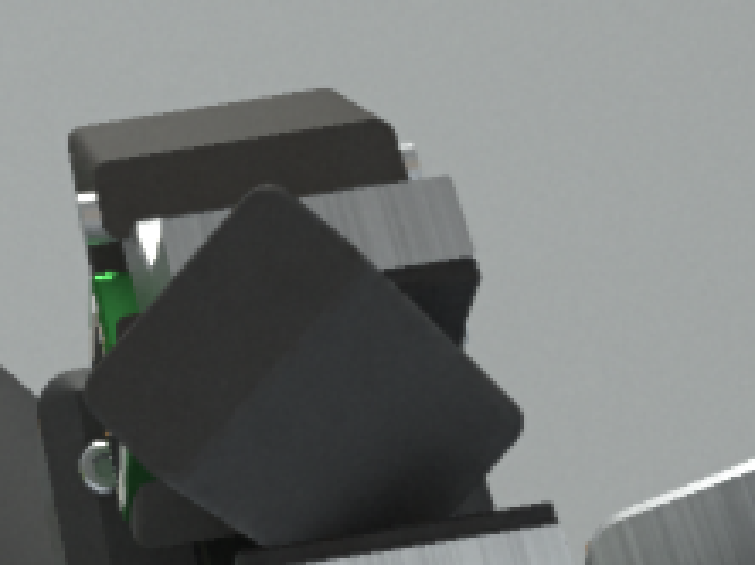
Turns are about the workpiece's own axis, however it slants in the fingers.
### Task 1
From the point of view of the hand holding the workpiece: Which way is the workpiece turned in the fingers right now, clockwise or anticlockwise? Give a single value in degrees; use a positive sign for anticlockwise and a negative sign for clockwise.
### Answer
-32
